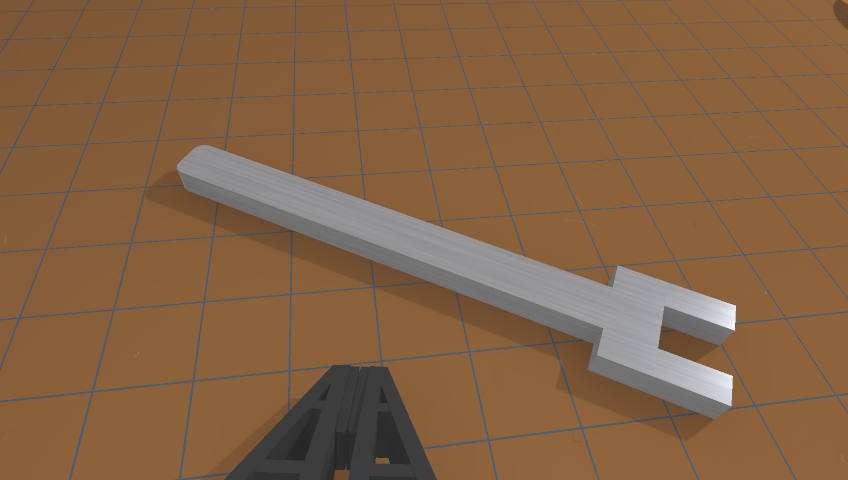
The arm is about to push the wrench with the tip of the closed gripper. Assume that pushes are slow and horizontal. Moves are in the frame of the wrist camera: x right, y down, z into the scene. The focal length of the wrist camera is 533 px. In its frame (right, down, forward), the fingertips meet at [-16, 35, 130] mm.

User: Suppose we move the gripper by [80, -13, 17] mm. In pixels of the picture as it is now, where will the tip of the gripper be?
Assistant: [655, 318]

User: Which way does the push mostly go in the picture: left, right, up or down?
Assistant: right

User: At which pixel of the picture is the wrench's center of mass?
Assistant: [452, 260]

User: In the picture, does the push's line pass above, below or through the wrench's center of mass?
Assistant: Below it

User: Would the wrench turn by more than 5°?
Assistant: Yes

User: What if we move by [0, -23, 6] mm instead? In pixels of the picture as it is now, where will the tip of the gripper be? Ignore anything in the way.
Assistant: [362, 288]

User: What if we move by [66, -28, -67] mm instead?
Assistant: [842, 299]

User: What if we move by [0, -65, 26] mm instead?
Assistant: [370, 138]

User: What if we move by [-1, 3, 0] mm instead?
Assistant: [354, 396]
